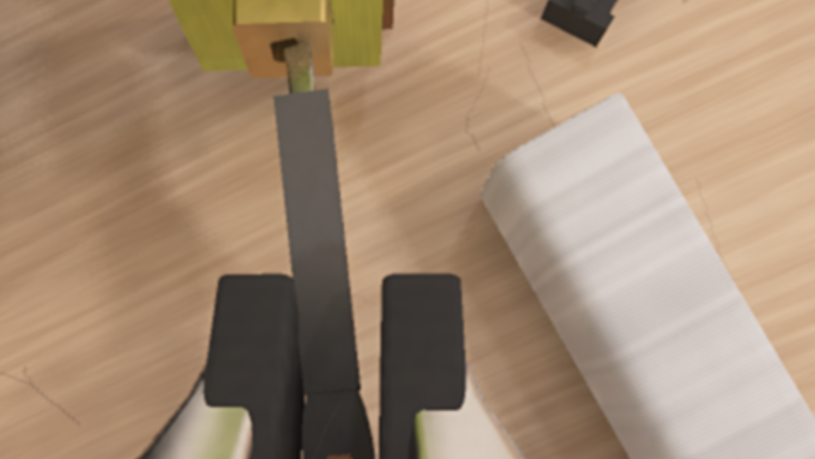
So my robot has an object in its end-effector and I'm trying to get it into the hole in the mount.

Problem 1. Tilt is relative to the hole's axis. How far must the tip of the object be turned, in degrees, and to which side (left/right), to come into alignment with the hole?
6.8 degrees, right
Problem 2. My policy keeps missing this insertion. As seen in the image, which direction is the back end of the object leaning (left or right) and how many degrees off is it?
Right, 6.8 degrees
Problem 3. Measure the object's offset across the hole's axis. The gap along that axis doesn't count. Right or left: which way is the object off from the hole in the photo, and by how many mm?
Right, 1 mm
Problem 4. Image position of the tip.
(298, 54)
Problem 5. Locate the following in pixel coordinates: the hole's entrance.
(285, 51)
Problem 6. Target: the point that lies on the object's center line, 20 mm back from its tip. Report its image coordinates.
(318, 240)
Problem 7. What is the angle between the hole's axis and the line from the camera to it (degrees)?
65.0
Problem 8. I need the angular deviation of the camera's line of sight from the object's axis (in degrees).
65.0
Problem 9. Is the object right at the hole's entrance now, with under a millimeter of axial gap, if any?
Yes
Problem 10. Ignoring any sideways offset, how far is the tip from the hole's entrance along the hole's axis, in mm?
0 mm
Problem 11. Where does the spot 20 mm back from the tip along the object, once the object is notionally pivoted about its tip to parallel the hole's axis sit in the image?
(295, 241)
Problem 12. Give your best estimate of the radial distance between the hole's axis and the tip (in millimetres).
1
